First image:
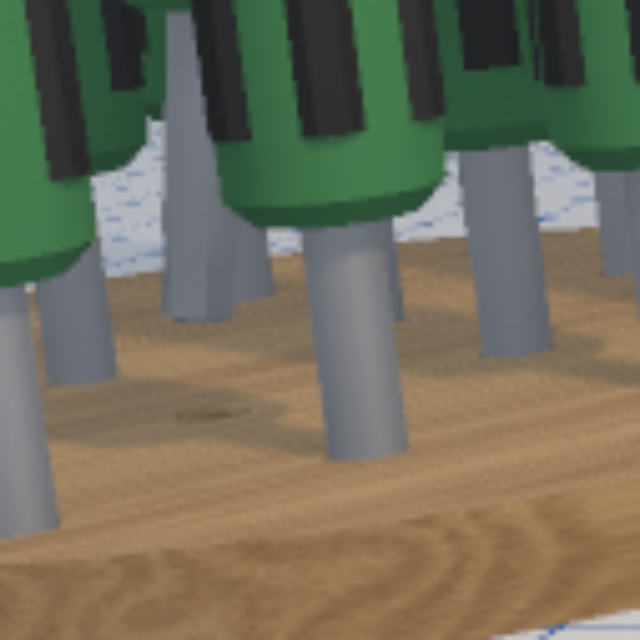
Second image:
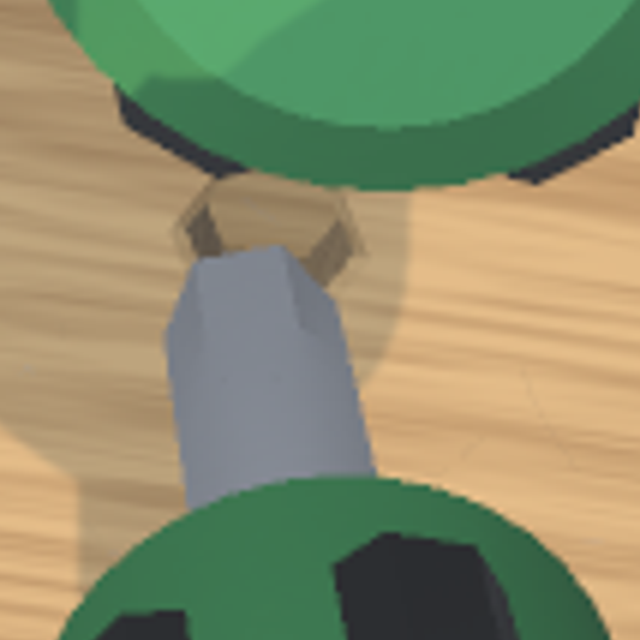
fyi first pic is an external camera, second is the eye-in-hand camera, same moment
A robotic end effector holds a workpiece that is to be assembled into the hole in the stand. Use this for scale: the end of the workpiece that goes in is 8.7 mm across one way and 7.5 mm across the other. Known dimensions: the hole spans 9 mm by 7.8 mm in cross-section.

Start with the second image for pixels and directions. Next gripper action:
Tilt the workpiece's back end 7 deg to the left and 6 deg nearer to the camera, pivoting on its leading end. Roll it 18 deg clockwise, as seen from its back end. Shift the workpiece 1 mm to the right. Then guide it straight in.
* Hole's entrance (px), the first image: (215, 412)
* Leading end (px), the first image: (197, 317)
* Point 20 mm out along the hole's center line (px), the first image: (193, 244)
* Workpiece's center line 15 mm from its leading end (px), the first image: (201, 190)
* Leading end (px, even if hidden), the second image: (249, 316)
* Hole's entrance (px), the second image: (269, 245)
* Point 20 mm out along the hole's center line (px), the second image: (258, 377)
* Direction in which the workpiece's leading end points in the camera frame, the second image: [-0.11, -0.38, 0.92]
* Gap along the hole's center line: 11 mm
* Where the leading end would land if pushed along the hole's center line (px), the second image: (256, 243)
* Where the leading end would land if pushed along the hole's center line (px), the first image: (210, 413)
